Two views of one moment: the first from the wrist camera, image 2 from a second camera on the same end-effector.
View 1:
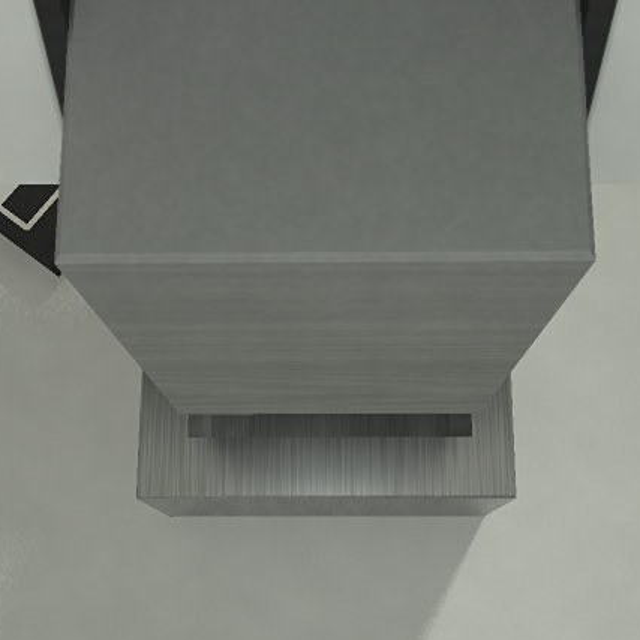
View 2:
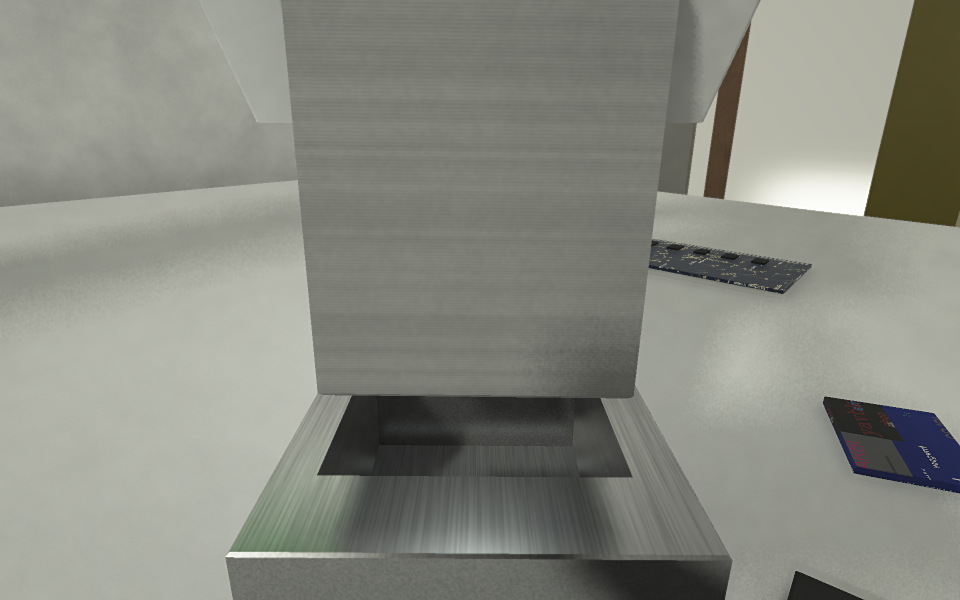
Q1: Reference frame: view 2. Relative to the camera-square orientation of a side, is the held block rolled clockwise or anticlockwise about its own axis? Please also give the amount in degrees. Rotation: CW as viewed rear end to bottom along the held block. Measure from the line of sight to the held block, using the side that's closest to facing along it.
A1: 0 degrees
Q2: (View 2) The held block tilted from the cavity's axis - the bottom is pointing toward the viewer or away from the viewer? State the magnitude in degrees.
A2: 0 degrees
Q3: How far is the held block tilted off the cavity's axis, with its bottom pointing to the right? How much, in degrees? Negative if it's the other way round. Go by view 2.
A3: 0
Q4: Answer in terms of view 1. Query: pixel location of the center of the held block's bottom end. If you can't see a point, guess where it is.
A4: (329, 273)
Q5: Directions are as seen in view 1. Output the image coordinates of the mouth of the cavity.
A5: (329, 301)
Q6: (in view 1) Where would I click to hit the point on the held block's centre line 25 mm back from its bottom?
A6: (327, 186)
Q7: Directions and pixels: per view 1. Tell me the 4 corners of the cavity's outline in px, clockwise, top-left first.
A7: (195, 175), (463, 173), (472, 436), (187, 437)
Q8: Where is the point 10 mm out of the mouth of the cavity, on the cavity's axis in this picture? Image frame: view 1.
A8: (329, 276)
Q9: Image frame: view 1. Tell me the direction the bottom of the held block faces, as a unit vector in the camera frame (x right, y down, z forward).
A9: [0.01, 0.18, 0.98]
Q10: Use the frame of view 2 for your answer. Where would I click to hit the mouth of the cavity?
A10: (476, 398)
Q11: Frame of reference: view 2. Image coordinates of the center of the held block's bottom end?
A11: (476, 337)
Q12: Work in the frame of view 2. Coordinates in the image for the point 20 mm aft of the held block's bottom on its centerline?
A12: (478, 215)
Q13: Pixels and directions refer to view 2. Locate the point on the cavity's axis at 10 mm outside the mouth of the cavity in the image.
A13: (476, 344)
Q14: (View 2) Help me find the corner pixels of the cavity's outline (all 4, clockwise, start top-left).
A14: (373, 346), (579, 347), (633, 477), (316, 475)
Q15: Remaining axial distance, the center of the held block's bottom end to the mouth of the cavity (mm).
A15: 11 mm
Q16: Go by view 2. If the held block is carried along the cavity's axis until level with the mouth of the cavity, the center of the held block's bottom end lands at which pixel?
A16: (476, 398)
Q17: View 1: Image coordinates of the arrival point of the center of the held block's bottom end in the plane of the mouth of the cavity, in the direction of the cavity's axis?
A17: (329, 301)
